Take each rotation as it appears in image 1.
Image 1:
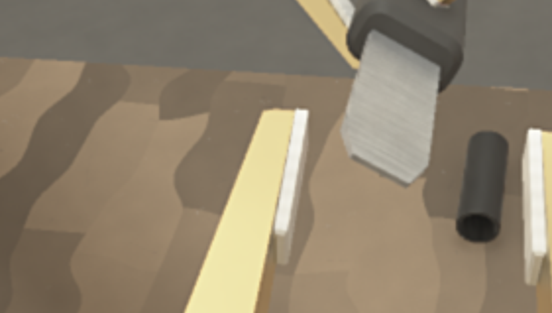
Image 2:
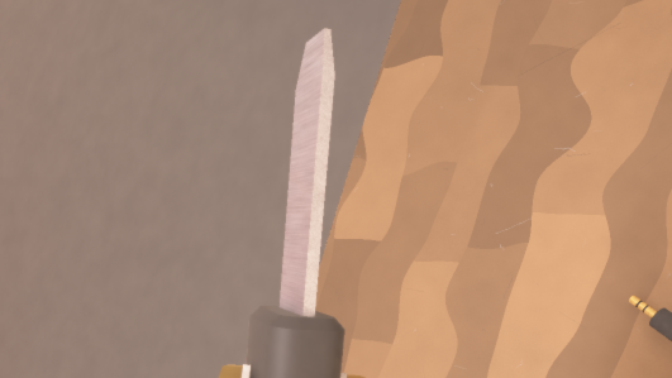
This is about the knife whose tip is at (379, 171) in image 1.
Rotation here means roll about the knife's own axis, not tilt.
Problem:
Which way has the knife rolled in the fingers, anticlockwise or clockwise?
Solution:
anticlockwise
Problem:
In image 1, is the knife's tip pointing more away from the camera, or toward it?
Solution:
toward
